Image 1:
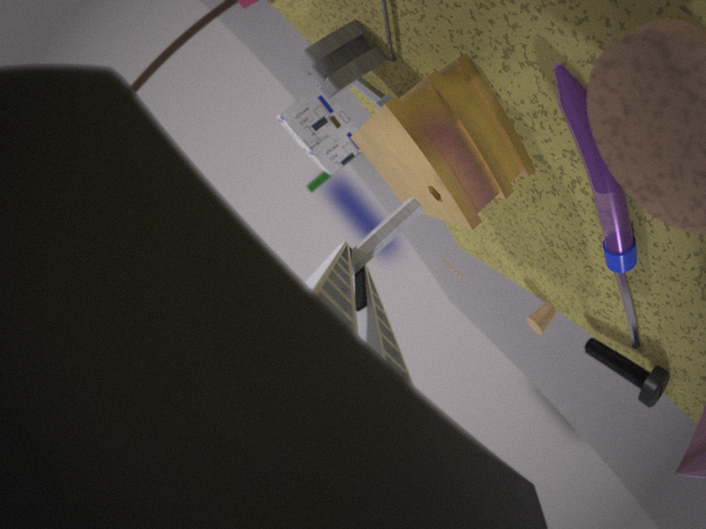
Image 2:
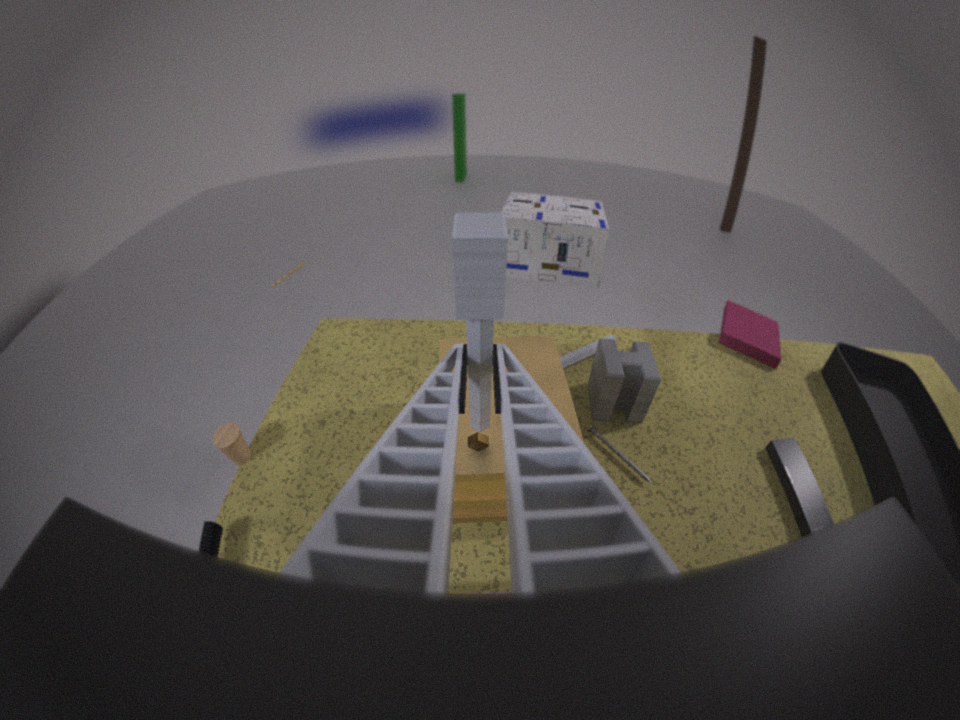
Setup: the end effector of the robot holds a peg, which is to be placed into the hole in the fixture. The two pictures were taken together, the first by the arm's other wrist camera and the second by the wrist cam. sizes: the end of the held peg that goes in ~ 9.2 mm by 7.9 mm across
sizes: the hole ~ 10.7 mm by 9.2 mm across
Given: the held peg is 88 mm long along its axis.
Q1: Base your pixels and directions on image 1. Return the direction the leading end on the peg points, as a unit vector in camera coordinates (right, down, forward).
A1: [0.74, -0.67, 0.04]

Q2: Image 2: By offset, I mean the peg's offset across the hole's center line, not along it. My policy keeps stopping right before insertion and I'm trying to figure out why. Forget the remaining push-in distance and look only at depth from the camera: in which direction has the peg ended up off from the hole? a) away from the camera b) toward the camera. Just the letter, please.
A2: a

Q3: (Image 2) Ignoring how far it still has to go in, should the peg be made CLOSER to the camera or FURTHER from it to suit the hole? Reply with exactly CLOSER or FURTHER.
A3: CLOSER

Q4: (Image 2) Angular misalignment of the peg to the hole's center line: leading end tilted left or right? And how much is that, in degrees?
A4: 0°

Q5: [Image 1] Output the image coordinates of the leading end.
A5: x=416, y=204

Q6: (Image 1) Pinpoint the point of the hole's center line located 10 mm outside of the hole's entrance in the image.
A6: x=419, y=206

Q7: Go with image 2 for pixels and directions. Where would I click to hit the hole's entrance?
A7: x=478, y=441

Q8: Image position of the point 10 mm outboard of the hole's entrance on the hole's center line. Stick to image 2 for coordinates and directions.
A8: x=478, y=427

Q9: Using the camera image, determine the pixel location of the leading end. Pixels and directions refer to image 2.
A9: x=479, y=422

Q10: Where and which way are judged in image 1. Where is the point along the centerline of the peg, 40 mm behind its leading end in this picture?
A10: x=353, y=261

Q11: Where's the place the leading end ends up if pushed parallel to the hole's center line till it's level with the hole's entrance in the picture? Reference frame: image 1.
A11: x=431, y=191

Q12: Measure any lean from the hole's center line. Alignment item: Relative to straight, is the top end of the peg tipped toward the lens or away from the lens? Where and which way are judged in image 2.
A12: The top end is tipped 7° toward the lens.

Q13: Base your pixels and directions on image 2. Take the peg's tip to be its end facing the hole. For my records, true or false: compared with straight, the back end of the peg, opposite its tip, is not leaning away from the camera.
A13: True

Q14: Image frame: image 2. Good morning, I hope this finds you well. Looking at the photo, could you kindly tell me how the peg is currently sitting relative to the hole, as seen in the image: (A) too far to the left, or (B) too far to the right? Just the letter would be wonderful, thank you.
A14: B

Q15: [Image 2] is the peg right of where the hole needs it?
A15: yes

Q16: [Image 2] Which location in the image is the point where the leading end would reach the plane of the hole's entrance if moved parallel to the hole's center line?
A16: x=480, y=436

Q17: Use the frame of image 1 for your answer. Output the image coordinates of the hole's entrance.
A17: x=434, y=193
